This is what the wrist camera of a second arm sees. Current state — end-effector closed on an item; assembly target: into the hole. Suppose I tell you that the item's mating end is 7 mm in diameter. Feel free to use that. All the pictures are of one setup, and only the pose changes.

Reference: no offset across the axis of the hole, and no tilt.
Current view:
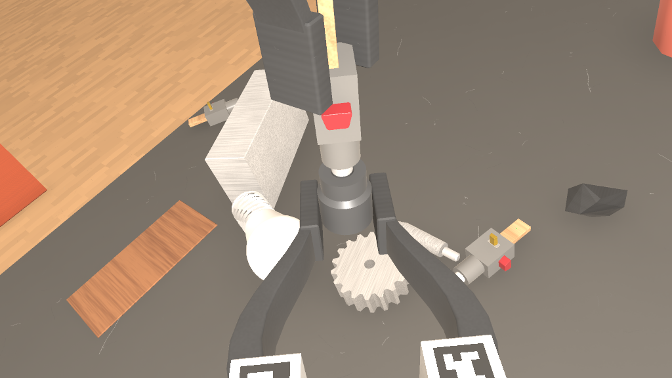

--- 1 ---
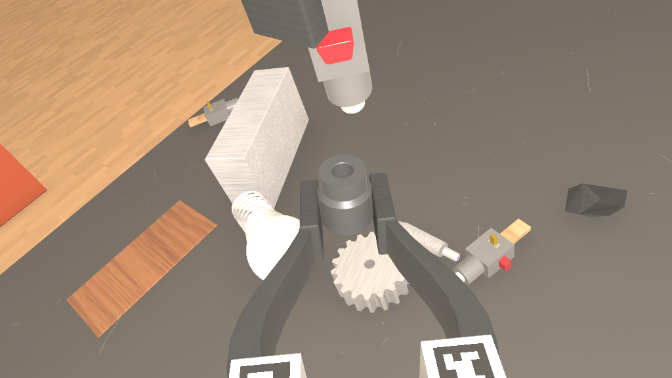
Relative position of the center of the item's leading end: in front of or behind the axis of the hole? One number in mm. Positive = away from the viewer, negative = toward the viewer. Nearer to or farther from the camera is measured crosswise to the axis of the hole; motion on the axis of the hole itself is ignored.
-3.5
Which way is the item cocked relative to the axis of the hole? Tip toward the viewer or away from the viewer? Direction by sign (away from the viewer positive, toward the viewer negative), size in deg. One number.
10
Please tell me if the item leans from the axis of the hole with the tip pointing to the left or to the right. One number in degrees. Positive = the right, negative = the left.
7
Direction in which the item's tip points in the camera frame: [0.19, 0.56, 0.81]

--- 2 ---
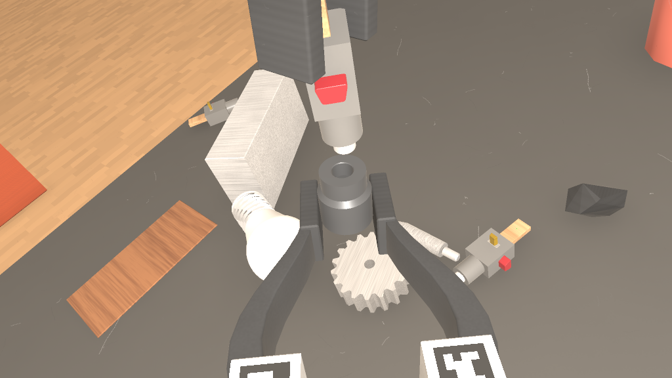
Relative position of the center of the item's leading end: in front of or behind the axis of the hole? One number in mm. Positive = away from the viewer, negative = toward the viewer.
-1.2
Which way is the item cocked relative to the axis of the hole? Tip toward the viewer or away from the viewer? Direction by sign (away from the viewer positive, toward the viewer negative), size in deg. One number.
2
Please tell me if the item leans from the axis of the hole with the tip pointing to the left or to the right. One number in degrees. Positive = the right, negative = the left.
4
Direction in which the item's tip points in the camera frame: [0.15, 0.67, 0.73]
